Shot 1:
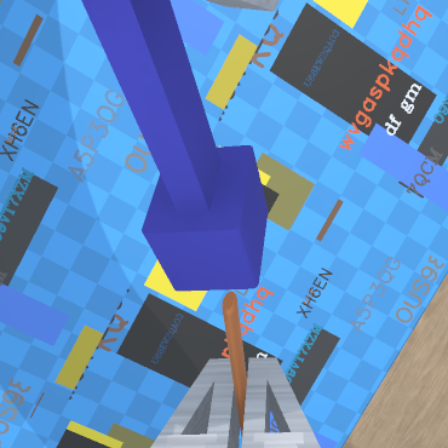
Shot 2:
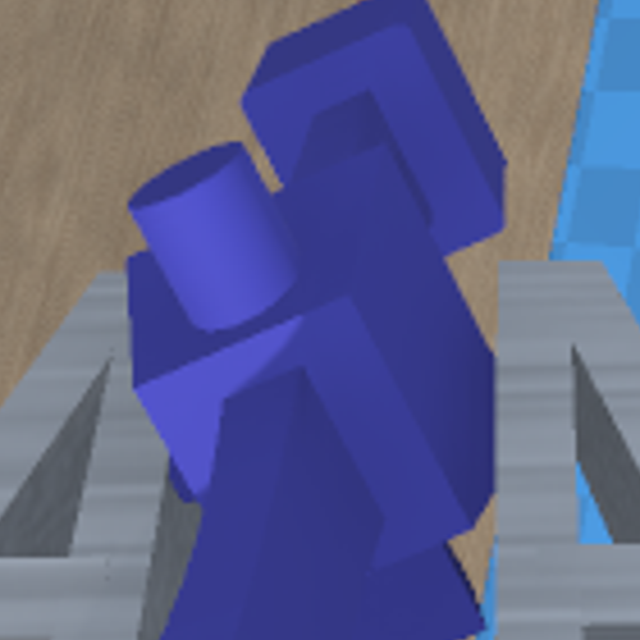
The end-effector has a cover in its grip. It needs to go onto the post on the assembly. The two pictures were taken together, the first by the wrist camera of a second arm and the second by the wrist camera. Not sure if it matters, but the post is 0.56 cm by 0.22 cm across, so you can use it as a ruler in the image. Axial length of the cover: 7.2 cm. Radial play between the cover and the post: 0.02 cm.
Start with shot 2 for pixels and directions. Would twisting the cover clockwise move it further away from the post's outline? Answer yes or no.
Yes
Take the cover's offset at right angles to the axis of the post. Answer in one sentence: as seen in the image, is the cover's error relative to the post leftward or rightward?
Its error is rightward.
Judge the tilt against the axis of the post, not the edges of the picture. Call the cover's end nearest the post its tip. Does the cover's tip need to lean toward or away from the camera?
It needs to lean toward the camera.
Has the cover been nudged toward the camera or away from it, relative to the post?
Away from it
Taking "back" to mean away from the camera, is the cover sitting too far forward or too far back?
too far back
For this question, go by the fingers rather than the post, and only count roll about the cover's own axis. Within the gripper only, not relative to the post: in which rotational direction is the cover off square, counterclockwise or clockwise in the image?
Counterclockwise
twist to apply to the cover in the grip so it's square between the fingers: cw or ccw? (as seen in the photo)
cw
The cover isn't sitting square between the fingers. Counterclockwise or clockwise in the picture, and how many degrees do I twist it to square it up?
Clockwise, 23°
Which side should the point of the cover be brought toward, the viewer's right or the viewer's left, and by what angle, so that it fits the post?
The viewer's left, 3°
